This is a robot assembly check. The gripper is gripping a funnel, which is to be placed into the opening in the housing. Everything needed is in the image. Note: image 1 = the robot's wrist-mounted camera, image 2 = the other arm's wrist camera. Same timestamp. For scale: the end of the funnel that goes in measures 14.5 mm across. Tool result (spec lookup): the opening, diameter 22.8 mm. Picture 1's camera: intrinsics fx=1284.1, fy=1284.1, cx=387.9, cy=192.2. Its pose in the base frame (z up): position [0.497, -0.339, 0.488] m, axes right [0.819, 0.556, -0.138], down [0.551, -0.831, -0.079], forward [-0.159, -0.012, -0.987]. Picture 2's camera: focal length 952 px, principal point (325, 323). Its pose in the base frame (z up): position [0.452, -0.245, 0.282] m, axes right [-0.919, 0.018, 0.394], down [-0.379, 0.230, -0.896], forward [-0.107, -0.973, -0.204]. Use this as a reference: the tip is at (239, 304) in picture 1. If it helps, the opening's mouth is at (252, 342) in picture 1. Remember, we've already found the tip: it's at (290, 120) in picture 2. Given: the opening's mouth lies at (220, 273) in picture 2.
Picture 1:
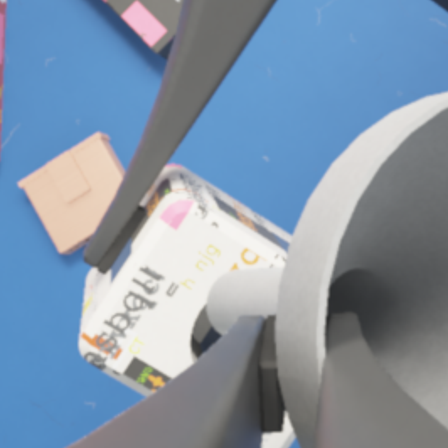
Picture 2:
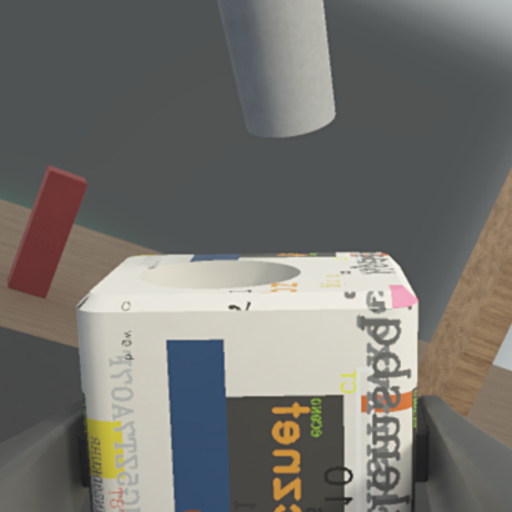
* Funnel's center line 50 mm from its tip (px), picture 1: (380, 316)
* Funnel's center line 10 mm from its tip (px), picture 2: (277, 43)
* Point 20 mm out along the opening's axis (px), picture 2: (215, 129)
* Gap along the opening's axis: 21.3 mm
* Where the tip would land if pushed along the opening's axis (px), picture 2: (293, 282)
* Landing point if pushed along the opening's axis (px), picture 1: (228, 276)

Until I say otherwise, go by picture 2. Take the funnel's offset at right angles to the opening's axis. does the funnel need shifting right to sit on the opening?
no

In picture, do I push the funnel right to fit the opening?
No

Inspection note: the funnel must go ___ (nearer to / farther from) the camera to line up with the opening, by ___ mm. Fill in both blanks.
Farther from, 8.5 mm

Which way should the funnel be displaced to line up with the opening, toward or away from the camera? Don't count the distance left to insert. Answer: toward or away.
away

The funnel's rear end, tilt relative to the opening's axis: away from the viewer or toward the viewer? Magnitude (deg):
Toward, 18 degrees

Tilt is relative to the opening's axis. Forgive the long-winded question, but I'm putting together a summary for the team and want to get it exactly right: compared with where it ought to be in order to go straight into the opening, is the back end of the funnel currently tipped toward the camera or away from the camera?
Toward
